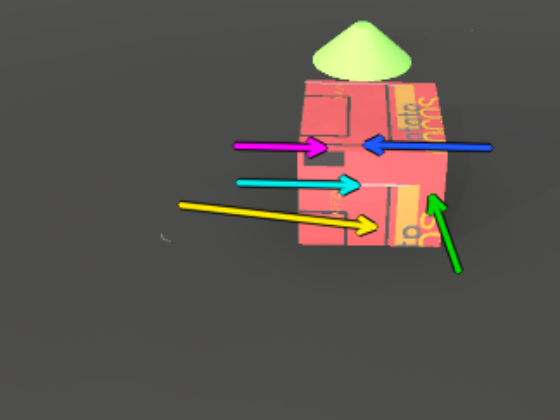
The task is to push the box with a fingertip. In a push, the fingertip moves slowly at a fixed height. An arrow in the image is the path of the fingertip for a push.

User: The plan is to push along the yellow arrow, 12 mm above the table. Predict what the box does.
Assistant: It slides, and turns counterclockwise by about 40° (seen from above).
